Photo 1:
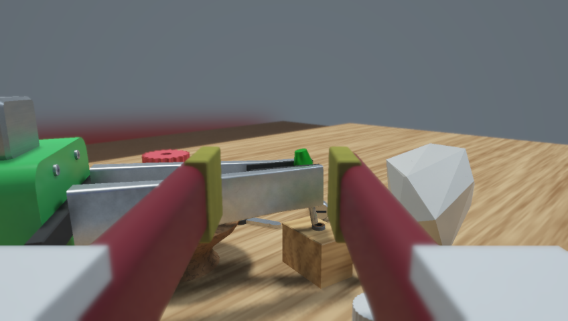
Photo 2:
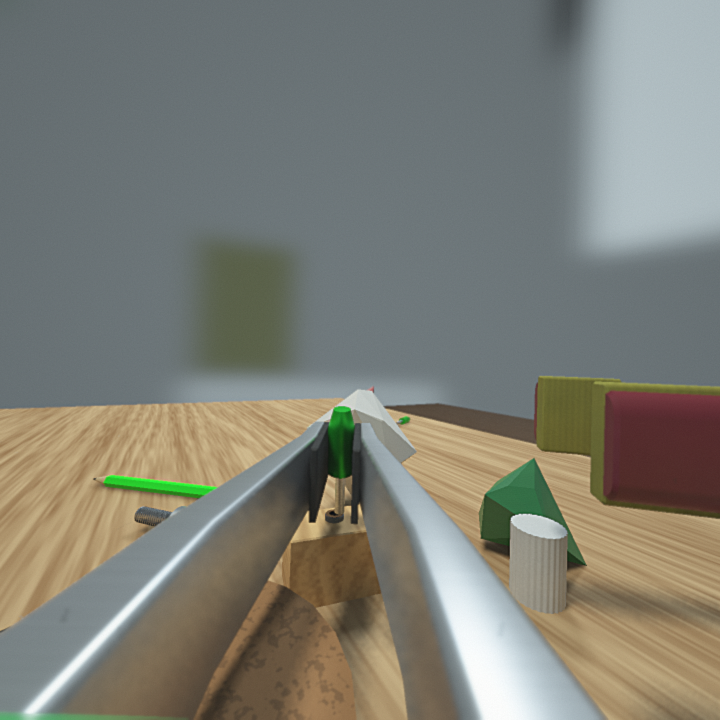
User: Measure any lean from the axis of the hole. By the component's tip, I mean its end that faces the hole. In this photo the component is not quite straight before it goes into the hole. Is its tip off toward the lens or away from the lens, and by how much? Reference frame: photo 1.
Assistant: Away from the lens, 4°
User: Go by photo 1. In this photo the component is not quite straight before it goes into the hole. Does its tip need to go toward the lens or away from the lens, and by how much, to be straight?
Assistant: Toward the lens, 4°
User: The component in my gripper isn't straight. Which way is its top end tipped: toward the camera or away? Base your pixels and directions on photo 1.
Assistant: Toward the camera.
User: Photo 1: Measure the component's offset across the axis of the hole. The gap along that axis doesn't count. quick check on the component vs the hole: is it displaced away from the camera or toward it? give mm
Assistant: toward the camera, 3.0 mm
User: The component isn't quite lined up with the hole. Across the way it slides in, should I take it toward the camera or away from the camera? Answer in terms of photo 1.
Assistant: away
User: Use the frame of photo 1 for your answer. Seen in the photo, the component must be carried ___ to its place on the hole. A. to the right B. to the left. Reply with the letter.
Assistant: A
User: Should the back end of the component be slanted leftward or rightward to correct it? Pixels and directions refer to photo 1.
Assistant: It should be slanted rightward.
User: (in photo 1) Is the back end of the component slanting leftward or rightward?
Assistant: It slants leftward.
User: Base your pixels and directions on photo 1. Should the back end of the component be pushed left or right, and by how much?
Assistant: Right, 11°
